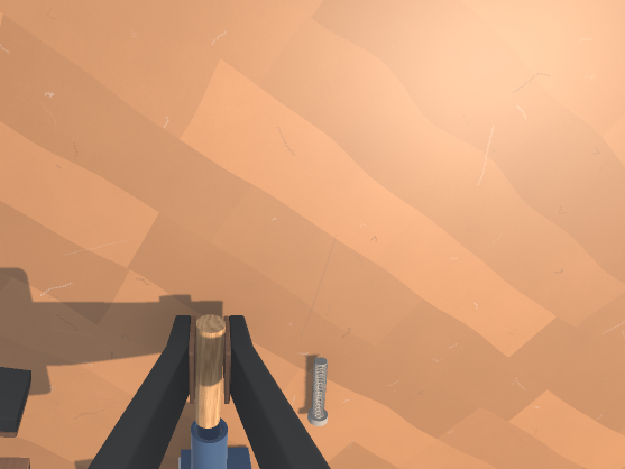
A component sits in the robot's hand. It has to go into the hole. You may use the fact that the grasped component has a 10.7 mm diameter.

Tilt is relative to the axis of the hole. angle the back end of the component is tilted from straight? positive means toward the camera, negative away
+5°
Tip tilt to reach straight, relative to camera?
5° toward the camera.
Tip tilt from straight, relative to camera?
5° away from the camera.
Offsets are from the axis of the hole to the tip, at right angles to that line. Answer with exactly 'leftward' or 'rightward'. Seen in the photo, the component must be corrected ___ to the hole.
rightward
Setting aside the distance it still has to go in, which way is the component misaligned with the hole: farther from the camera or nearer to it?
Farther
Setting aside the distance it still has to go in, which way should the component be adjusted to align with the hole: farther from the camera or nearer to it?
Nearer
